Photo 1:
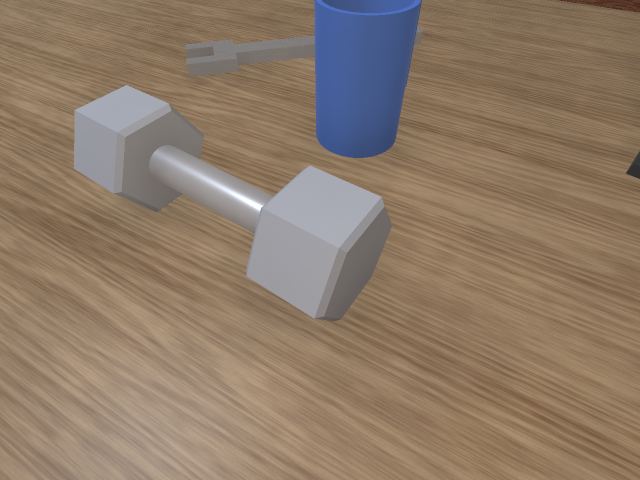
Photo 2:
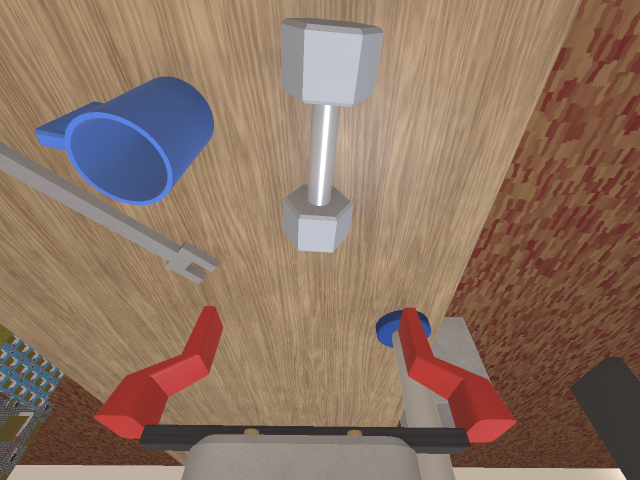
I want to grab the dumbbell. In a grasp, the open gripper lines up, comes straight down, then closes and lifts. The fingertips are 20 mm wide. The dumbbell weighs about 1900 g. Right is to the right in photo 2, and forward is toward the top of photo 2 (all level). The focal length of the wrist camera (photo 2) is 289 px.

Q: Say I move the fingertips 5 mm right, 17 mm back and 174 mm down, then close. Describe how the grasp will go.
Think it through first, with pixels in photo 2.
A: Open fingertips: [276, 180] and [367, 180]
Their height above the table: 29 mm
Way in: clear.
The fingers overlap it by 15 mm from their tips.
Width at the pads: 24 mm
Once gripped, the pads press on it head-on.
Weight: about 1900 g
Center of mass: [322, 153], 29 mm horizontally from the middle of where it's gripped
That's more twist than the pads can resist.
Answer: It swings in the fingers, since they grip too far from its center of mass.

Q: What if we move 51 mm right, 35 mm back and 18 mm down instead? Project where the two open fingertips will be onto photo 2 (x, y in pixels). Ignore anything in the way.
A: [320, 326] and [466, 327]

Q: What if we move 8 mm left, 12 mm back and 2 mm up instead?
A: [208, 334] and [382, 336]
